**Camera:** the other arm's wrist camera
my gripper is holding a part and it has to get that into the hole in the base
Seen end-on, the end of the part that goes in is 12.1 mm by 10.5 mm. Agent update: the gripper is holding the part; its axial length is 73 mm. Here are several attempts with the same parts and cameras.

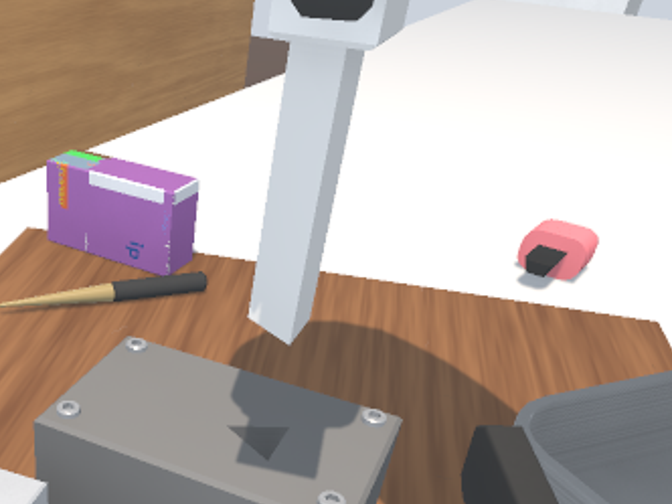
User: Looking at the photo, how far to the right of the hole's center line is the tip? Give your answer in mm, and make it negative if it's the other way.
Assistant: 0
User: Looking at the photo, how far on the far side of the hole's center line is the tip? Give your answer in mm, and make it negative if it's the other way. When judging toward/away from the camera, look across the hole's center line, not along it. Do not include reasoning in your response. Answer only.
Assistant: 0
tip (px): (282, 326)
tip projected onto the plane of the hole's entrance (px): (262, 437)
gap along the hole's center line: 27 mm

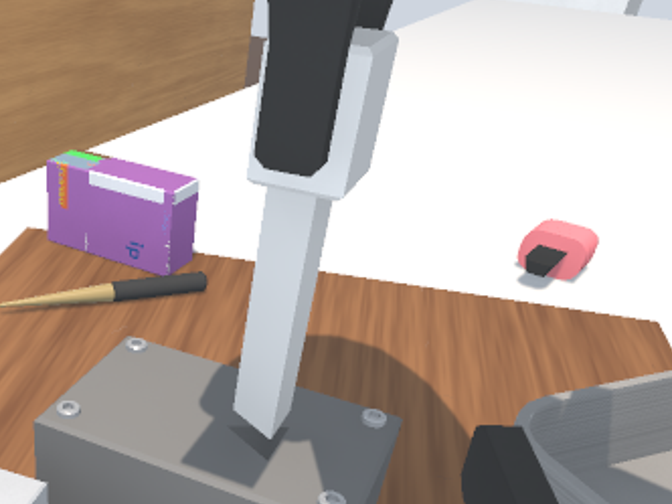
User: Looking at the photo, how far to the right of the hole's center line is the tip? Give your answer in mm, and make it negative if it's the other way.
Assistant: 0
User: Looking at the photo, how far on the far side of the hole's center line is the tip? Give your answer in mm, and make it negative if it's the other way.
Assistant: 0
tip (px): (264, 419)
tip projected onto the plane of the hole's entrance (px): (261, 437)
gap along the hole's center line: 5 mm

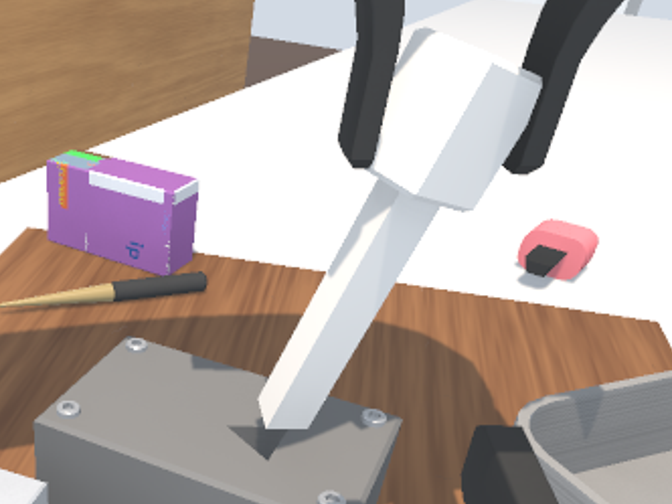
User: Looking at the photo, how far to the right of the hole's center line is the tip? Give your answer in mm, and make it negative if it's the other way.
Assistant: 2
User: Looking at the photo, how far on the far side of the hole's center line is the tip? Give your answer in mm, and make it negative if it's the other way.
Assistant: -1
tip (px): (277, 418)
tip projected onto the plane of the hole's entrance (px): (272, 441)
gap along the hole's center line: 6 mm

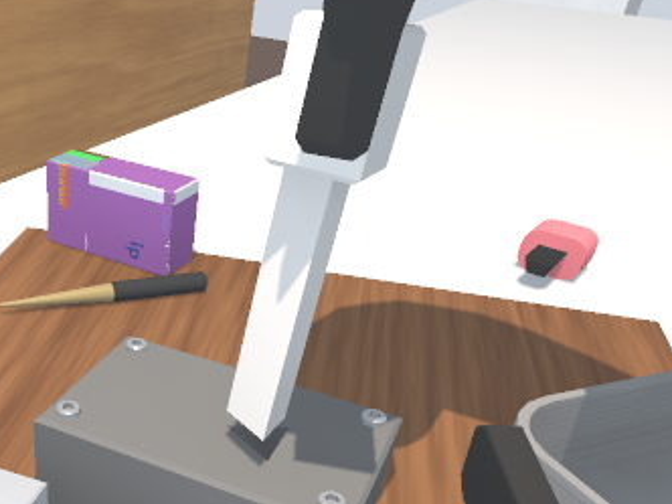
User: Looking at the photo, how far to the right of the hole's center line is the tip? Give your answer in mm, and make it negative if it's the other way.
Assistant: -1
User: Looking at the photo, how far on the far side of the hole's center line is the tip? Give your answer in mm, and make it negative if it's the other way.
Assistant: -5
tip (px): (258, 422)
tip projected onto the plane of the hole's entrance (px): (253, 450)
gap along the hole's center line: 7 mm

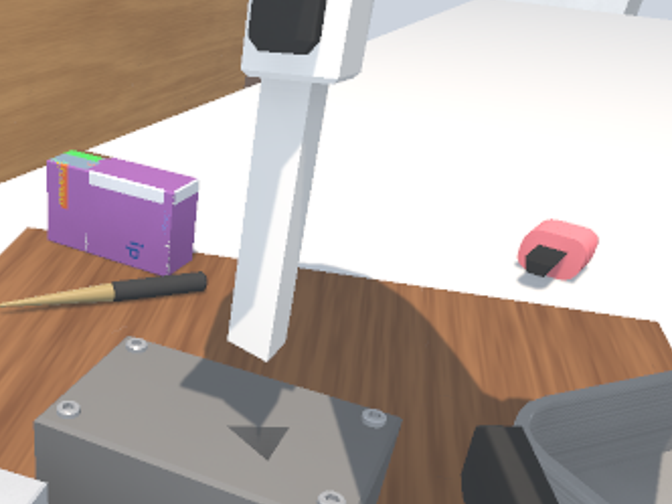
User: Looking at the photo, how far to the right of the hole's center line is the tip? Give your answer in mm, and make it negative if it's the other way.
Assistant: -3
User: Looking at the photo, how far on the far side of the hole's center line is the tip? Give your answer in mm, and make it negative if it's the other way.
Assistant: 5
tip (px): (259, 347)
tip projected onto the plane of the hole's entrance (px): (247, 422)
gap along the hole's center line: 19 mm

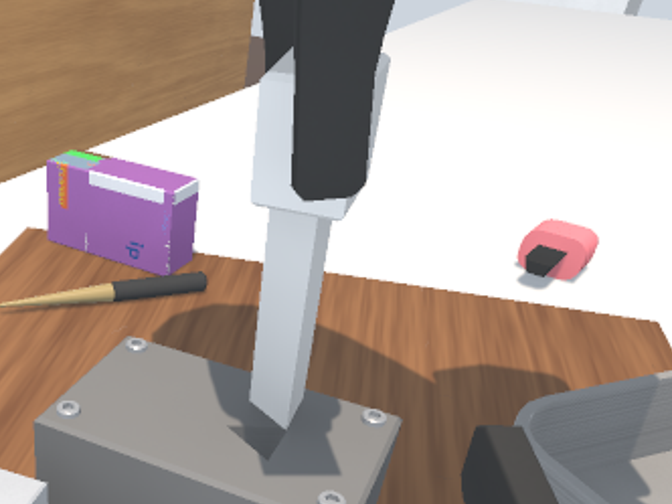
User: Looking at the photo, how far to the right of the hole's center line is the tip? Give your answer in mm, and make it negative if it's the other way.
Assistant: 3
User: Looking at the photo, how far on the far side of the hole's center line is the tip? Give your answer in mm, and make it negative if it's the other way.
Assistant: 11
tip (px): (279, 408)
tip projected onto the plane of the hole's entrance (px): (278, 412)
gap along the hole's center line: 1 mm

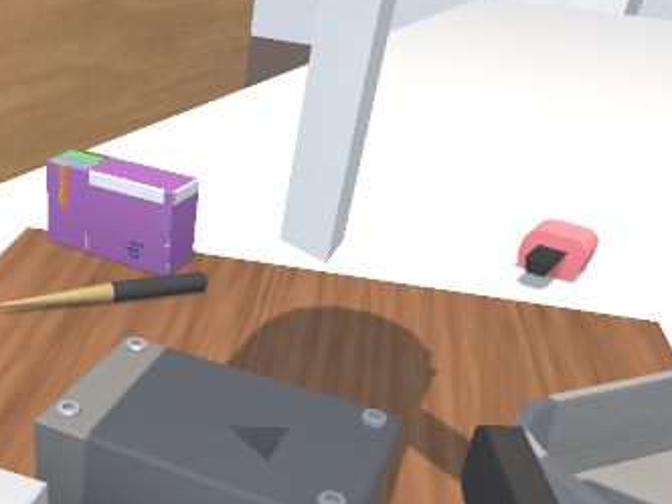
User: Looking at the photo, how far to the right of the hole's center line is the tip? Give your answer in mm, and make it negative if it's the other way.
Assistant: 4
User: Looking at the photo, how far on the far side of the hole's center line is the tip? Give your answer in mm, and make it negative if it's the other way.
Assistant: 4
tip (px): (316, 247)
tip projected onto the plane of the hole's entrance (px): (280, 429)
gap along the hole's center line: 42 mm

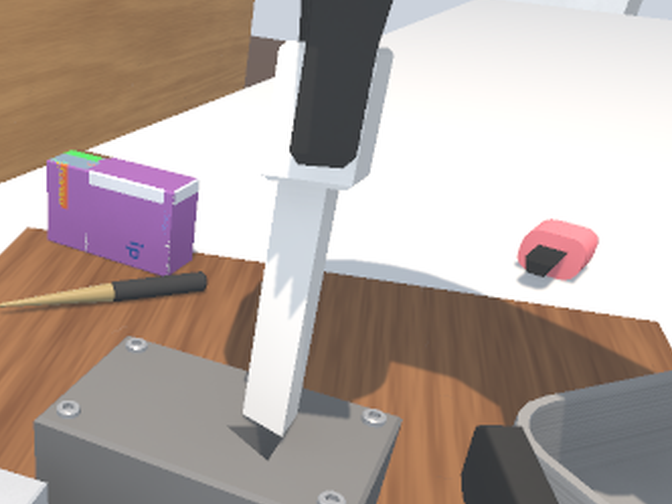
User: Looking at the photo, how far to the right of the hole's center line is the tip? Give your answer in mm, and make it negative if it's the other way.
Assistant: 2
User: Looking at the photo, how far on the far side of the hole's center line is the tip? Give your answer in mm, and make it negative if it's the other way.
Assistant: 5
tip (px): (273, 421)
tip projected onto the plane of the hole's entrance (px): (272, 426)
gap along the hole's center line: 1 mm
